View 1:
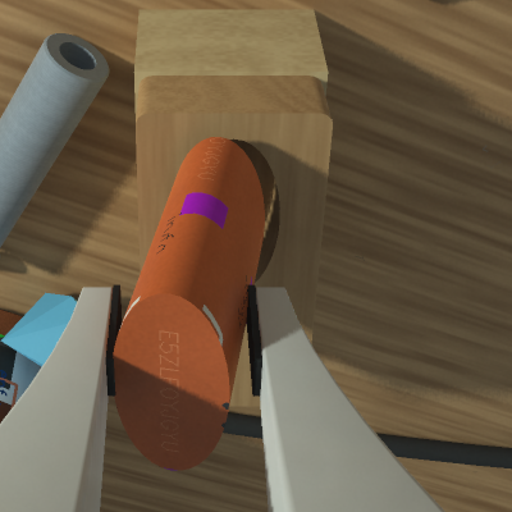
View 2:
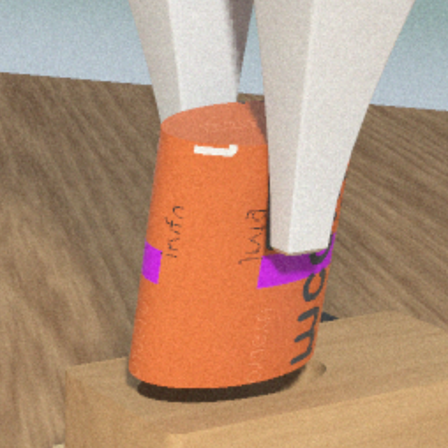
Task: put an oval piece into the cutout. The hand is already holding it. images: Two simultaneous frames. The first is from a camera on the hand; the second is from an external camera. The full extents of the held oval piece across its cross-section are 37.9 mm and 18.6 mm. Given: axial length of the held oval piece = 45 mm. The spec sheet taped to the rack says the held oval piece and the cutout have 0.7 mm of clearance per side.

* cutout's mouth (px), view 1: [230, 221]
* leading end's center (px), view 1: [217, 219]
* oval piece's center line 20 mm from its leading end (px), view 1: [199, 284]
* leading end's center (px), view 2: [223, 357]
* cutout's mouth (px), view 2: [233, 377]
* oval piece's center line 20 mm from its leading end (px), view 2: [239, 256]
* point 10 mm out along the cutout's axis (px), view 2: [235, 325]
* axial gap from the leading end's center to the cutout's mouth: 0.005 m
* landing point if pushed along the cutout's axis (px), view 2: [222, 386]
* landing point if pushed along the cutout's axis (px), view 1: [216, 203]
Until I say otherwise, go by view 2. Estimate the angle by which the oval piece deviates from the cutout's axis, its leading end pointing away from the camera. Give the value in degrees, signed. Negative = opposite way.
9
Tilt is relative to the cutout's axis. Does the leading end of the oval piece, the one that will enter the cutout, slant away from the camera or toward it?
away
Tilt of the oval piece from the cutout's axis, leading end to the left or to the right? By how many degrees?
left, 6°
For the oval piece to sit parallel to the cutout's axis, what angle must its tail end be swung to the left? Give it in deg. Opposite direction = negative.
6
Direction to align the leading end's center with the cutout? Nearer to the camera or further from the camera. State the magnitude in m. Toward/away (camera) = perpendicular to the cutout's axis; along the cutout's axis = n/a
further, 0.005 m
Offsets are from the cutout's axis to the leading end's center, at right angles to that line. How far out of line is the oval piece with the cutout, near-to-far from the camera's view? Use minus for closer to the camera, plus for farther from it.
-5 mm
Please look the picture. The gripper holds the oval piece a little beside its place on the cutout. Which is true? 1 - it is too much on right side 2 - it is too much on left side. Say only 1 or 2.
2
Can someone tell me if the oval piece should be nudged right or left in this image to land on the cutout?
It should be nudged right.
